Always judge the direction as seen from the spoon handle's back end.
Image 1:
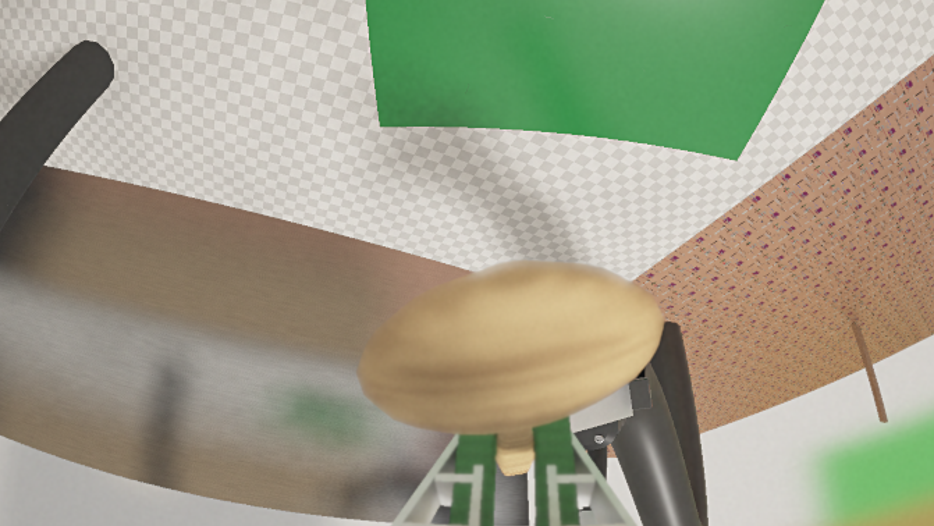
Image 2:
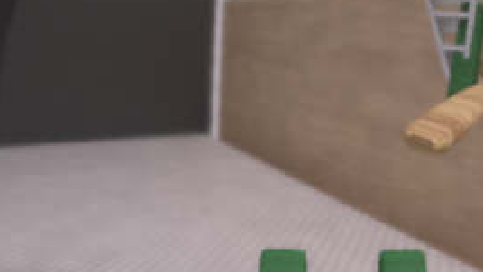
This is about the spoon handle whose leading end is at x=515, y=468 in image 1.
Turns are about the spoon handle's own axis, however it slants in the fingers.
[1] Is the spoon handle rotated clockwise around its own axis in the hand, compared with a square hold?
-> No
